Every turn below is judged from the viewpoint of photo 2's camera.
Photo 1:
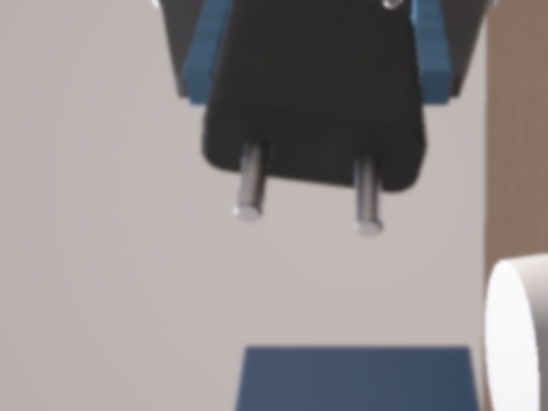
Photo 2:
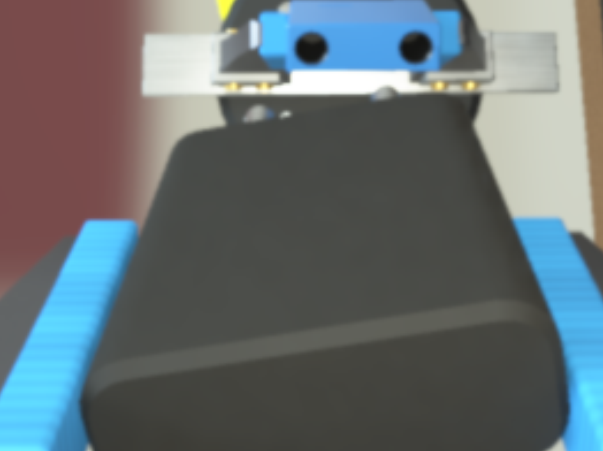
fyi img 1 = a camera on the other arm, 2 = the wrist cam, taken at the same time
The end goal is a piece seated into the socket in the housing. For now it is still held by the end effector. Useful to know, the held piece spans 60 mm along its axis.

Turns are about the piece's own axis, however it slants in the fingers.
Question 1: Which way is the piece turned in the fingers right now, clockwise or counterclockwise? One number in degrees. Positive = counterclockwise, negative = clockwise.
+10
